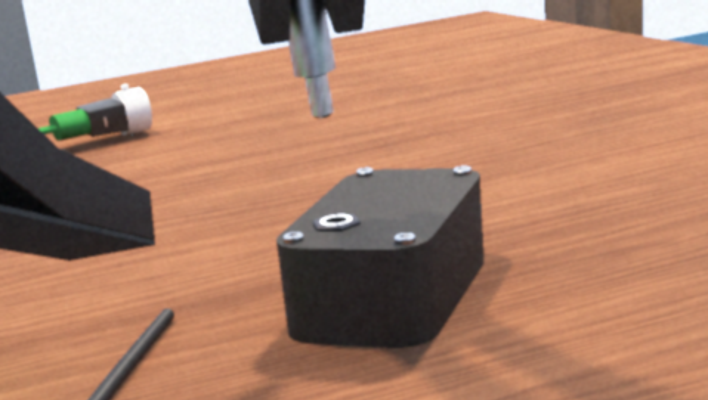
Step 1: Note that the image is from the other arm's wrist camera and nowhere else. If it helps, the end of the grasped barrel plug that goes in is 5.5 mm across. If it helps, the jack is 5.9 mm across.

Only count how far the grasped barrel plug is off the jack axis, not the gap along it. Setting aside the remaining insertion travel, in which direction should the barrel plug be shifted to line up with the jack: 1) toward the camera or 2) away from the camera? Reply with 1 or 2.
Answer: 1
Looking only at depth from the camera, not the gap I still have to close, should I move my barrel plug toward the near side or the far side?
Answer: Toward the near side.
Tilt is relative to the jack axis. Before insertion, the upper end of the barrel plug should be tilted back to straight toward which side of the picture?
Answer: Right
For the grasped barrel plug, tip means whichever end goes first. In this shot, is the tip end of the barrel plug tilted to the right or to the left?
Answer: It's tilted to the right.
